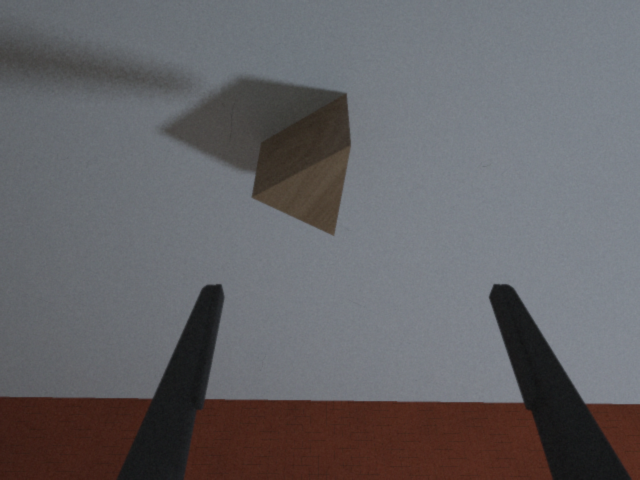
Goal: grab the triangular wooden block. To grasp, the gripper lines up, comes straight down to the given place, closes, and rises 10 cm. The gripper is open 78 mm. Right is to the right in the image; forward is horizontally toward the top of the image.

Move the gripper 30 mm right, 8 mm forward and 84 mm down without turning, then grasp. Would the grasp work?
No
